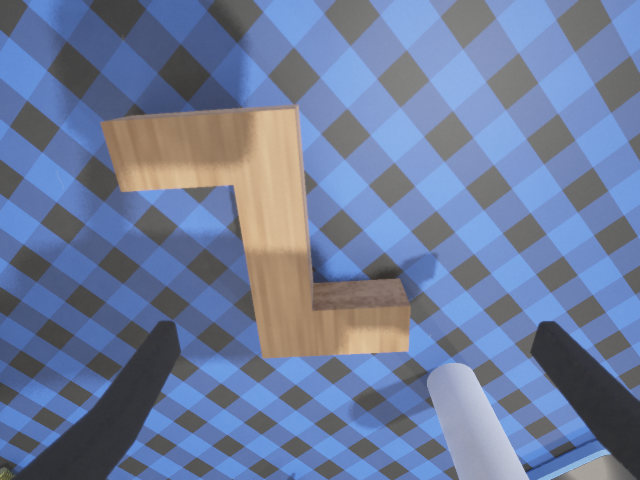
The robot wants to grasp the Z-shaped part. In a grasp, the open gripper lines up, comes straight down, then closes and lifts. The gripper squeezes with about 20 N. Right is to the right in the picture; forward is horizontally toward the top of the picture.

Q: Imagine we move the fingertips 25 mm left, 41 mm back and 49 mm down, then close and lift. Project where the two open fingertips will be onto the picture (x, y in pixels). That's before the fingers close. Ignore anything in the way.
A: [176, 339] and [397, 339]

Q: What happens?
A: A finger catches its edge, and pushes it aside.
